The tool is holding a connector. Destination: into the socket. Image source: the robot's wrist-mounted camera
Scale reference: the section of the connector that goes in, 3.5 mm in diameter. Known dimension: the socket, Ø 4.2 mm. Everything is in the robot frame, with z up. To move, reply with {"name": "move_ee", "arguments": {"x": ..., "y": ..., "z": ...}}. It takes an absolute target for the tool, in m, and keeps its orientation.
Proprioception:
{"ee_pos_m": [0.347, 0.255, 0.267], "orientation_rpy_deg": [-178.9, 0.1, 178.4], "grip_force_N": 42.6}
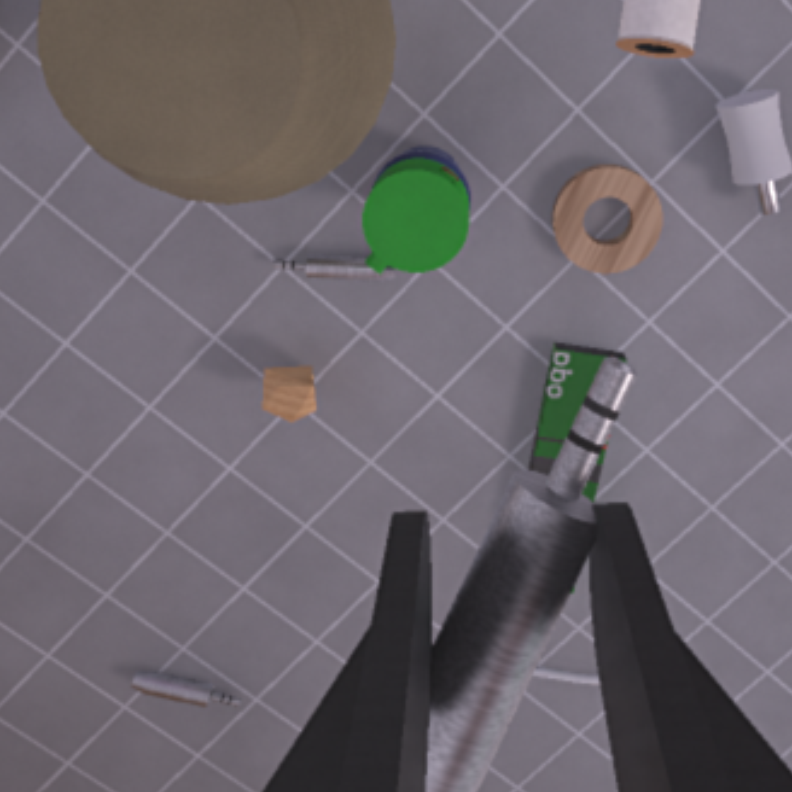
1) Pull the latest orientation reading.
[-178.9, 0.1, 178.4]
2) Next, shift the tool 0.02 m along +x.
{"name": "move_ee", "arguments": {"x": 0.367, "y": 0.255, "z": 0.267}}
